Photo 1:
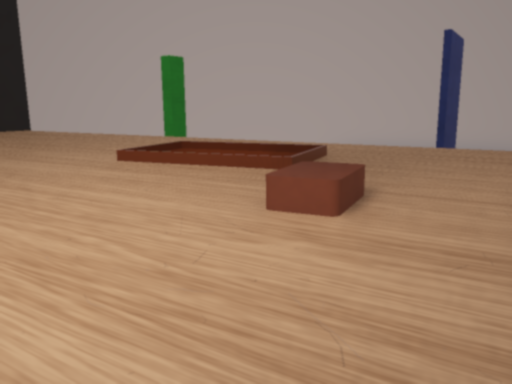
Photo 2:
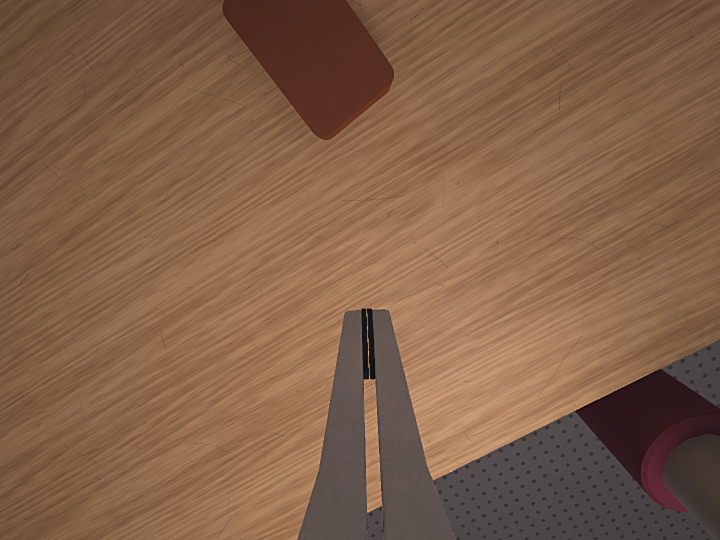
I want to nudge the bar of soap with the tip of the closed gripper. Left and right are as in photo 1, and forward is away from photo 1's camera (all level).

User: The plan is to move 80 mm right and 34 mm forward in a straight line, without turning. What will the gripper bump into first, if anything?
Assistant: Nothing
